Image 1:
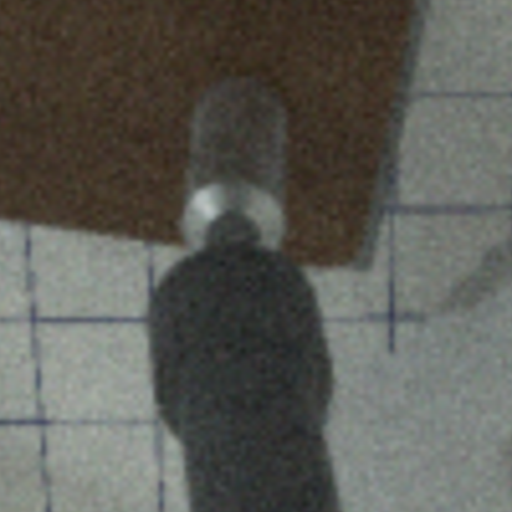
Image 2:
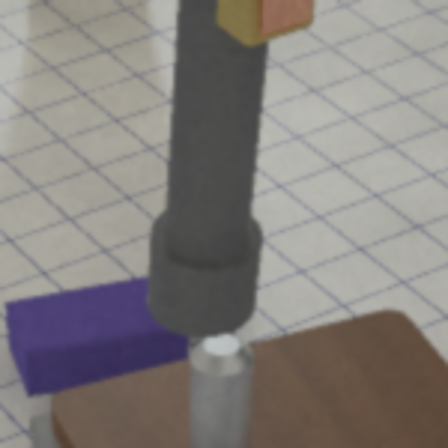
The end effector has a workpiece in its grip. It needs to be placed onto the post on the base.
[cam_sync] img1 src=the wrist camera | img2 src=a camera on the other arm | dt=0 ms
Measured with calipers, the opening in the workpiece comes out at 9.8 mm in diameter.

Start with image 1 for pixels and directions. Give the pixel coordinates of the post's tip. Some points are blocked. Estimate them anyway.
[232, 237]
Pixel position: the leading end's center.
[232, 317]
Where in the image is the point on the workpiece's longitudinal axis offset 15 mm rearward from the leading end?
[247, 407]
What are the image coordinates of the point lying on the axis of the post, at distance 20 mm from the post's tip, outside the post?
[225, 349]
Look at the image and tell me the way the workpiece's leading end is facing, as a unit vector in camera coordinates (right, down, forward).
[-0.08, -0.50, 0.86]
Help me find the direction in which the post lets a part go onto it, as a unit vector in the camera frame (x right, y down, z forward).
[0.02, -0.51, 0.86]
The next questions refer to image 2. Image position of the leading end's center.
[201, 303]
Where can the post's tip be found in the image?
[222, 344]
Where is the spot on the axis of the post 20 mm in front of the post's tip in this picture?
[224, 217]
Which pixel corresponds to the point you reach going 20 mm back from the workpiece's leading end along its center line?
[211, 178]
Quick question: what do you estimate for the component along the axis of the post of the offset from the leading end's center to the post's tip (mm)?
8.2
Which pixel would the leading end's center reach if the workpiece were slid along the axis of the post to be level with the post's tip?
[200, 353]
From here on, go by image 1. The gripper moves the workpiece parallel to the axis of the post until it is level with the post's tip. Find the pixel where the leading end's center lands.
[235, 273]
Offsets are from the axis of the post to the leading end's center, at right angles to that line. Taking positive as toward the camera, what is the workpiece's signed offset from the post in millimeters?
-3.6 mm
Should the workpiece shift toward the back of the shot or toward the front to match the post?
Toward the front
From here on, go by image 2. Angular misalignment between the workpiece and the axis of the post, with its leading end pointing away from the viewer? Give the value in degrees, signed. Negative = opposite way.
5
